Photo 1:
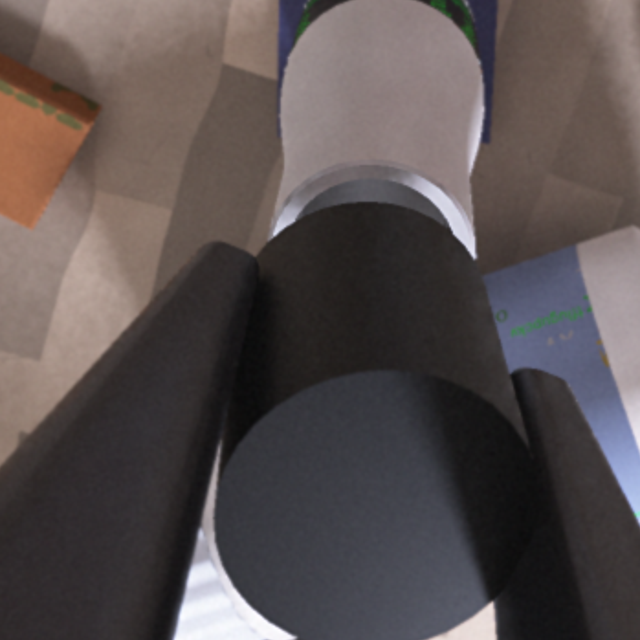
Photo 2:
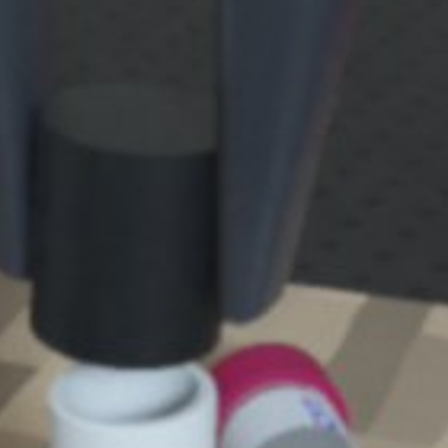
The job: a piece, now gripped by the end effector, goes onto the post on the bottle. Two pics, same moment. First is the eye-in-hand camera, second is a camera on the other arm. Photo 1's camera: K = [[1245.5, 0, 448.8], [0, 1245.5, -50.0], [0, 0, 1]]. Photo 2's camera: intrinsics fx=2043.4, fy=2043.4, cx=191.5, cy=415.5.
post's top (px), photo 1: (371, 256)
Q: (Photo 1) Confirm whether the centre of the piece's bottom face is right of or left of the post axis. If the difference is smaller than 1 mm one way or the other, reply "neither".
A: neither
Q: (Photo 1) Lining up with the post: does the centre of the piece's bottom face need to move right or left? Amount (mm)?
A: 0 mm
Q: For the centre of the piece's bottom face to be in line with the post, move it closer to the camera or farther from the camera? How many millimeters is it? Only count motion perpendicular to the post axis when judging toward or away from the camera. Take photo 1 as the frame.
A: 1 mm closer
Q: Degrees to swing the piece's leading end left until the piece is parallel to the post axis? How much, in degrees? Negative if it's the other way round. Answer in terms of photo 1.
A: -5
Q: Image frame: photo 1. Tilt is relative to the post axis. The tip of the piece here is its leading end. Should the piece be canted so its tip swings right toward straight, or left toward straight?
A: Right
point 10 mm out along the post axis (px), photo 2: (130, 325)
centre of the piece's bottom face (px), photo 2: (125, 328)
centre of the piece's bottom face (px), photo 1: (362, 316)
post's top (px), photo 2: (131, 388)
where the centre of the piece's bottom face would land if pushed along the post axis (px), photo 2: (126, 392)
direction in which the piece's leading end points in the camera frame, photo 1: [-0.11, -0.25, 0.96]
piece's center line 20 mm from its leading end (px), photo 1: (371, 432)
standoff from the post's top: 10 mm
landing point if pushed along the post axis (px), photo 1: (366, 267)
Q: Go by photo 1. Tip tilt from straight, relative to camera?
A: 2° away from the camera.
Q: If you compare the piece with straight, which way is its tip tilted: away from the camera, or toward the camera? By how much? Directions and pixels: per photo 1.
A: Away from the camera, 2 degrees
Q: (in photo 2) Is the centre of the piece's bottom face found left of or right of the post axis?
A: left
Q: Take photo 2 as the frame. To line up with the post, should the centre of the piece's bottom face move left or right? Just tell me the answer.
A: right
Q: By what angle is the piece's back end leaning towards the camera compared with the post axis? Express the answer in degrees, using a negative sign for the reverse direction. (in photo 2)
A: -1
